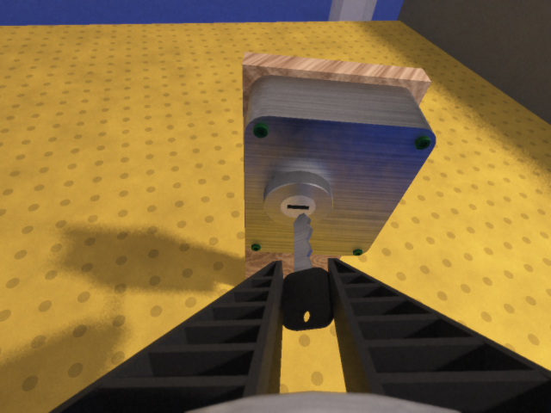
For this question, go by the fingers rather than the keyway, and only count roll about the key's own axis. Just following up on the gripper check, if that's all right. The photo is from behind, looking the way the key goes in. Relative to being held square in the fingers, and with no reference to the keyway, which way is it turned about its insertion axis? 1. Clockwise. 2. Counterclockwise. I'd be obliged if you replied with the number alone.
2

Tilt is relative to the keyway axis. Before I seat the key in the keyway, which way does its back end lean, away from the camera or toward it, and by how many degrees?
Away from the camera, by 6.4 degrees.

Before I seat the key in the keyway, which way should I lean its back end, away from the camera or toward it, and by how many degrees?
Toward the camera, by 6.4 degrees.

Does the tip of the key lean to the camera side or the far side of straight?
It leans to the camera side, by 6.4°.

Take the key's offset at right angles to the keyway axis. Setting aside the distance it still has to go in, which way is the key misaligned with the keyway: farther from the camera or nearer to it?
Farther

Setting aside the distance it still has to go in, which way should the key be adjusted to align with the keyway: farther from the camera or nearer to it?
Nearer

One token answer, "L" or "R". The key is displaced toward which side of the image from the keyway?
R

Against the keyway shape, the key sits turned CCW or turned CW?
CCW

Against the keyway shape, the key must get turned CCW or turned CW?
CW

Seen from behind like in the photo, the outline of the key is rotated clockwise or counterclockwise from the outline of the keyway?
counterclockwise
